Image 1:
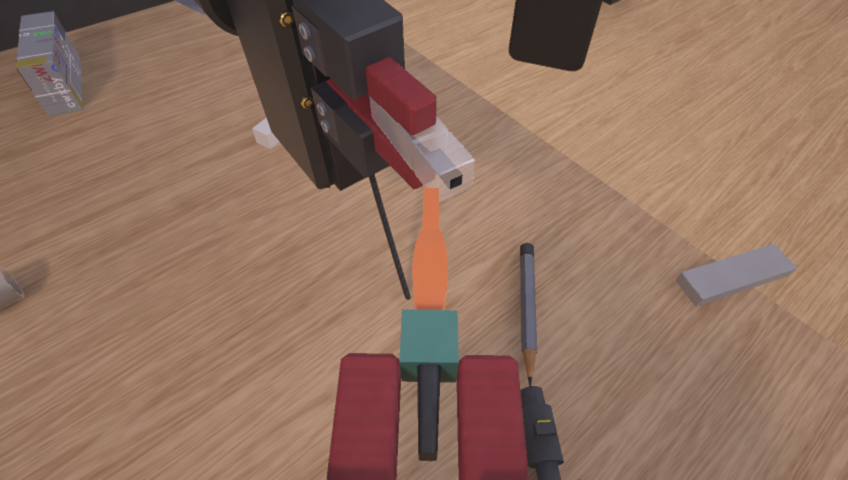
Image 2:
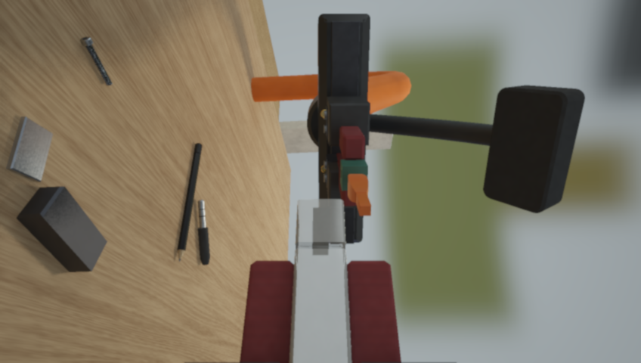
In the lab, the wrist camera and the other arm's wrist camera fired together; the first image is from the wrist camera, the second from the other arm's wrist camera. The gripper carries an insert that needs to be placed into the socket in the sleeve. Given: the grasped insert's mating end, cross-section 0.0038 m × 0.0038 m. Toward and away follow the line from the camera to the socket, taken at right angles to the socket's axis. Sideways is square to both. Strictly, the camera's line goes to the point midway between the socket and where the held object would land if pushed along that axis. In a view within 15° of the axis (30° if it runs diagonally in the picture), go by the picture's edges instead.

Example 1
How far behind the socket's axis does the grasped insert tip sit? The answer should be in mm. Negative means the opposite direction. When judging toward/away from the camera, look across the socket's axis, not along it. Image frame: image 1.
-20
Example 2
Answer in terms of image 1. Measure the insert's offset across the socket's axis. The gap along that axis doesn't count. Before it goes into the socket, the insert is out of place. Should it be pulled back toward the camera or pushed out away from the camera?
Pushed out
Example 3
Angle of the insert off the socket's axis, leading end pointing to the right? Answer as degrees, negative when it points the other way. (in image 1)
27.8
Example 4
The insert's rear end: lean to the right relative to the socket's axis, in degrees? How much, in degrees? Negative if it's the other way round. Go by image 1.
-27.8
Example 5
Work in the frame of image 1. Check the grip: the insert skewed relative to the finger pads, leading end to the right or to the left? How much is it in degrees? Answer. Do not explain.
0.0°
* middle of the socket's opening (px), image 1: (456, 182)
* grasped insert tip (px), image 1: (431, 192)
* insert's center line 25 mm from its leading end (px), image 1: (430, 281)
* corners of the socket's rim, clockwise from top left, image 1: (450, 180), (462, 174), (462, 184), (449, 189)
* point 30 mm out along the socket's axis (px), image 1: (517, 256)
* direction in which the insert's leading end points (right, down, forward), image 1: [0.02, -0.82, 0.57]
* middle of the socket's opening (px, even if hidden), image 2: (320, 212)
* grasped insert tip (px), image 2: (365, 211)
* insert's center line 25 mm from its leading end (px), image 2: (357, 186)
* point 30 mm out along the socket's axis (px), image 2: (320, 140)
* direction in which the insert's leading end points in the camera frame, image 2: [0.02, 0.32, -0.95]
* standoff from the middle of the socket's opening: 11 mm
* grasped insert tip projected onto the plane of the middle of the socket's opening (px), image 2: (368, 239)
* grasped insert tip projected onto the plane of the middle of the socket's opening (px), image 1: (409, 163)
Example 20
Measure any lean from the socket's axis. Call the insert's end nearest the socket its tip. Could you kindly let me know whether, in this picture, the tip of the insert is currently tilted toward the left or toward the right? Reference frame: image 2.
The tip is tilted toward the right.
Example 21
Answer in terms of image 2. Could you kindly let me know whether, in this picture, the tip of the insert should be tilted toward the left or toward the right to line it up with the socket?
The tip should be tilted toward the left.
